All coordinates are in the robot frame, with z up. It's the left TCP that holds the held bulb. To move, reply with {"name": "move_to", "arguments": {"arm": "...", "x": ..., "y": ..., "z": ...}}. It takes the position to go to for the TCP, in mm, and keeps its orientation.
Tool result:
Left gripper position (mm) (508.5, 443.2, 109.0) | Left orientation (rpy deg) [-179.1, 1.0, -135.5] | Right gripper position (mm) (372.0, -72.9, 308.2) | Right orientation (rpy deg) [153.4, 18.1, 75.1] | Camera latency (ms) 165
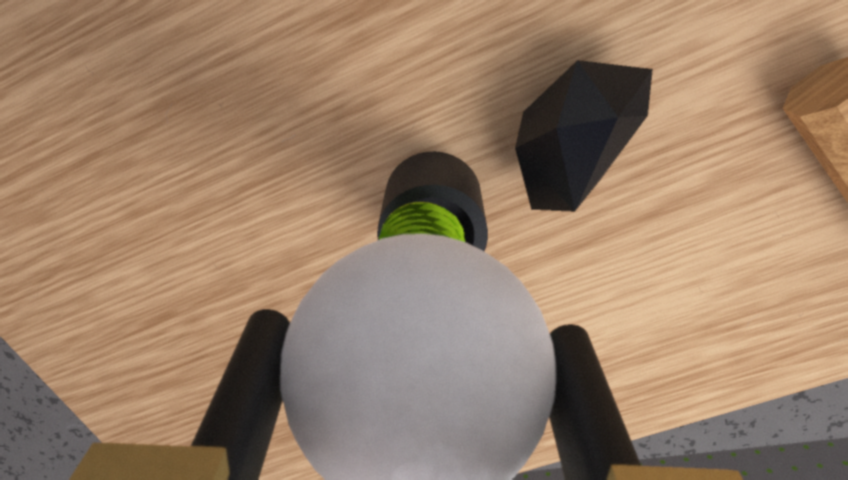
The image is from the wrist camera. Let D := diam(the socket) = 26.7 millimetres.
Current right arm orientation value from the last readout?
[153.4, 18.1, 75.1]
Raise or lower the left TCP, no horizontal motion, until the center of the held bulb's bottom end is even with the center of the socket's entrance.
{"name": "move_to", "arguments": {"arm": "left", "x": 508.5, "y": 443.2, "z": 101.9}}
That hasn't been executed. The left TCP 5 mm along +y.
{"name": "move_to", "arguments": {"arm": "left", "x": 508.5, "y": 448.2, "z": 109.0}}
